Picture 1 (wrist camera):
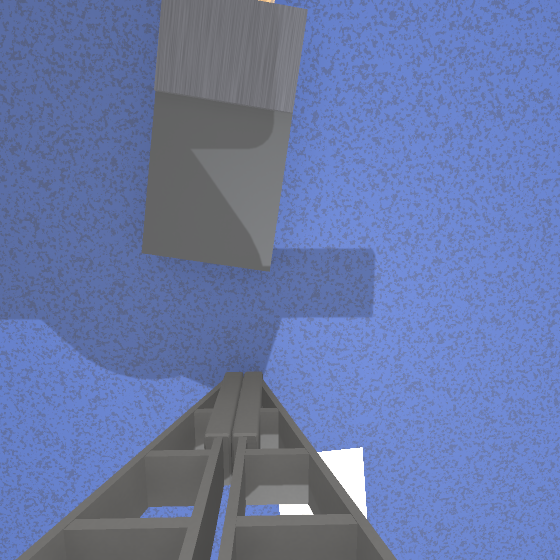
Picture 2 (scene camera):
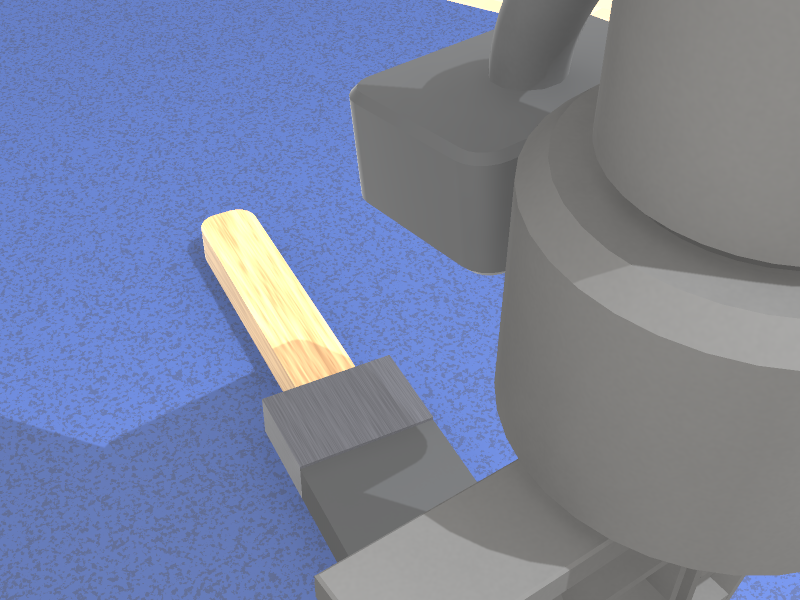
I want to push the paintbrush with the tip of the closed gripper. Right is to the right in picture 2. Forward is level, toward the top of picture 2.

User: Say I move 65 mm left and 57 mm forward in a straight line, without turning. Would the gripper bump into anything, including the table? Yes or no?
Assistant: Yes
